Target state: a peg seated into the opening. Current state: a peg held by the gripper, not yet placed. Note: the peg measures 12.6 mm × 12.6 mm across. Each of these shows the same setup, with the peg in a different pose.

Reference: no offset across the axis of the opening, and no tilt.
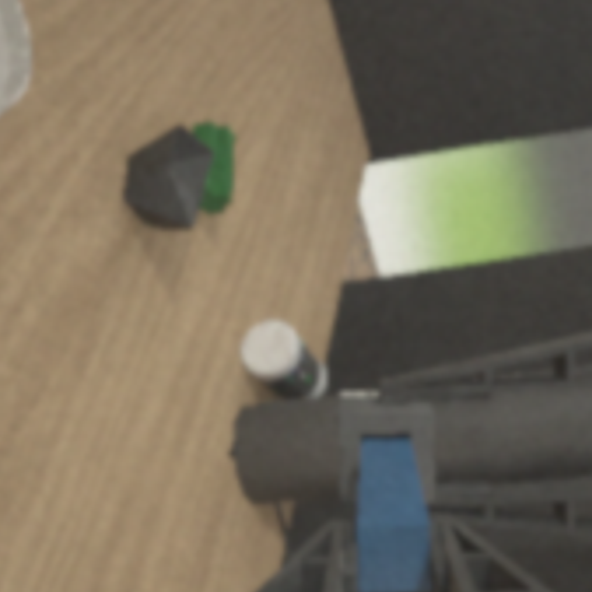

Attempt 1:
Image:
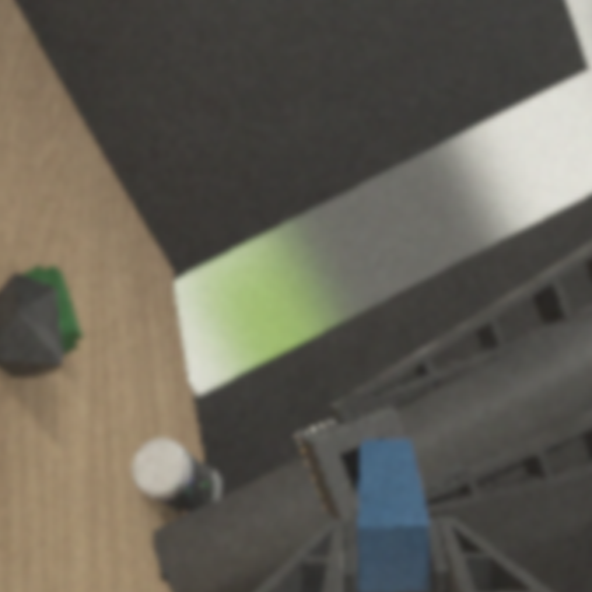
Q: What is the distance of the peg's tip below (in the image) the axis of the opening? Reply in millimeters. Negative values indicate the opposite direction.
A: -2.3

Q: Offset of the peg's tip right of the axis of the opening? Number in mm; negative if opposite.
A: 1.5
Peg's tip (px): (386, 463)
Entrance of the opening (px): (369, 467)

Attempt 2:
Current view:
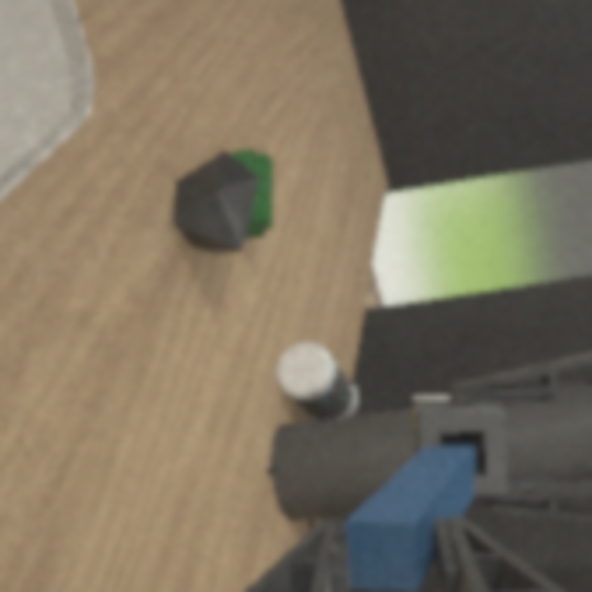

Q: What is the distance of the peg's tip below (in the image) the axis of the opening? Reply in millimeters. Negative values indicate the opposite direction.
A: -0.9

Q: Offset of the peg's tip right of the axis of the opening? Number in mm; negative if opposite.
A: -6.1
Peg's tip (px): (449, 470)
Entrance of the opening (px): (463, 454)

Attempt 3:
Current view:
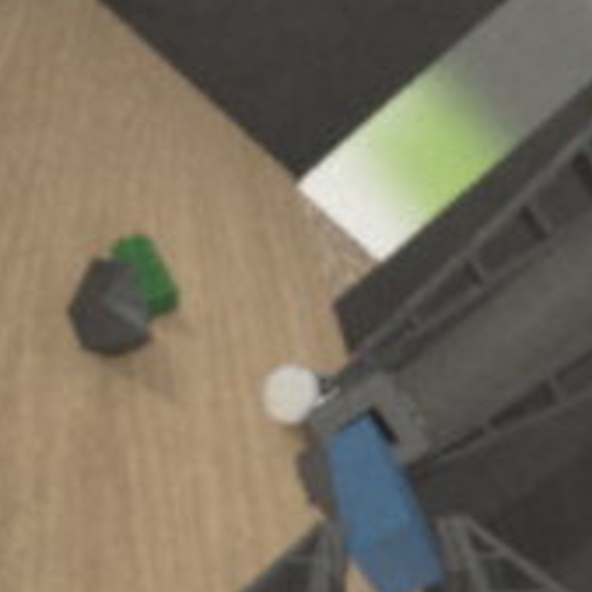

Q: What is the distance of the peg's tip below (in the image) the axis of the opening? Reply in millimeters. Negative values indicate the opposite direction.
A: -1.2

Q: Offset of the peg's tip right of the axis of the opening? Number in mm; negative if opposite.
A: -2.2
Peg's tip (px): (359, 448)
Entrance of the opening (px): (368, 436)

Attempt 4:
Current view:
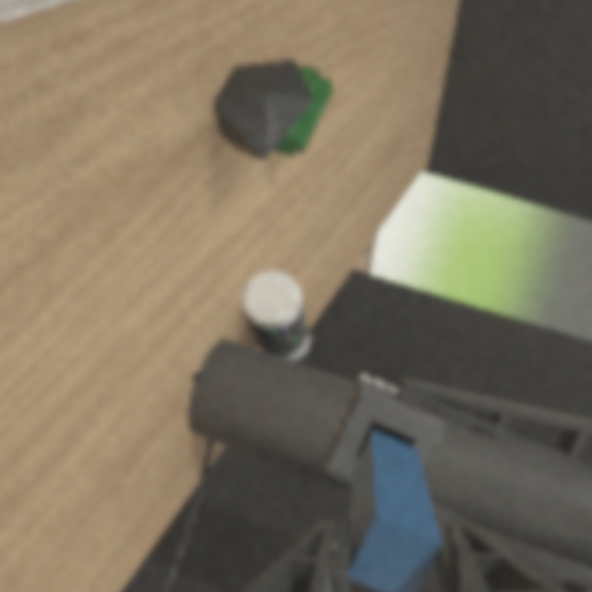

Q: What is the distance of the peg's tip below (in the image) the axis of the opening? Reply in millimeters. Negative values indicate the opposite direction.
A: 0.0

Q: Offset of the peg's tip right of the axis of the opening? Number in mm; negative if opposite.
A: 0.0
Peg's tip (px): (385, 461)
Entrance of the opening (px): (384, 451)

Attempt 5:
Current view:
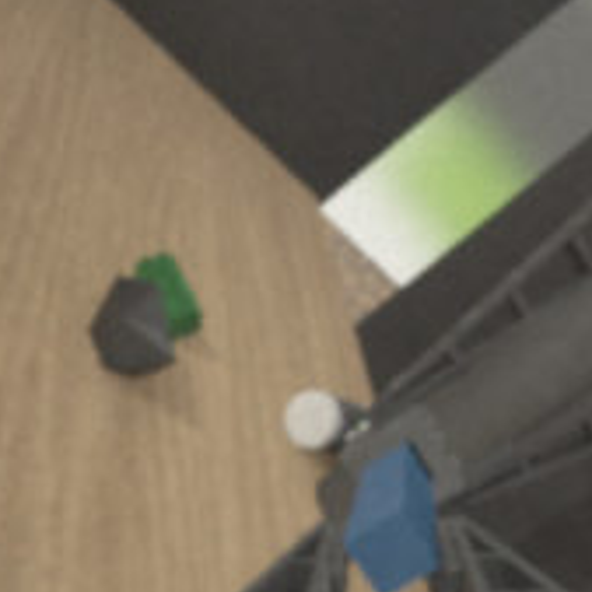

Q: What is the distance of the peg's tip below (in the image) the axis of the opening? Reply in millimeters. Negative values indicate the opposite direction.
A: -1.8

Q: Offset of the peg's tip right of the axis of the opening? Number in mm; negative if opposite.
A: -1.5
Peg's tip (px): (398, 475)
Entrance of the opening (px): (403, 473)

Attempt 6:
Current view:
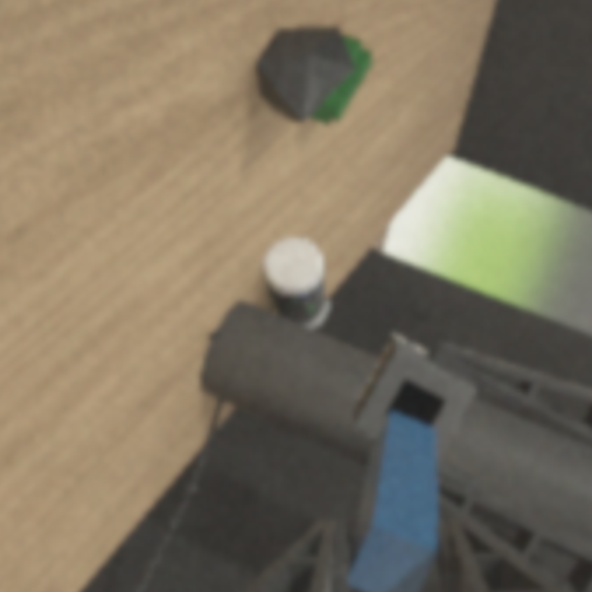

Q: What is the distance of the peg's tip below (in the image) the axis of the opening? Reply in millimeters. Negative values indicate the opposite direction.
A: 5.5

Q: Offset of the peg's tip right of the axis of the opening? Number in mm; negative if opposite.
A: -3.4
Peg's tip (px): (403, 441)
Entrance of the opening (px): (414, 409)

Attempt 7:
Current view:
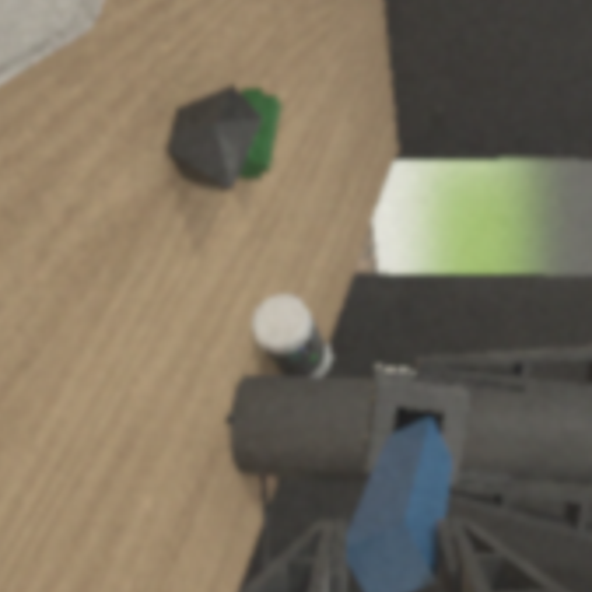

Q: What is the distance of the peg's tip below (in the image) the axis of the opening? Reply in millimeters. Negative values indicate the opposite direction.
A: 1.9

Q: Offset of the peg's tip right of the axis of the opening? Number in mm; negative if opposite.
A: 0.2
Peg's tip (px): (419, 448)
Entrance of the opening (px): (417, 433)
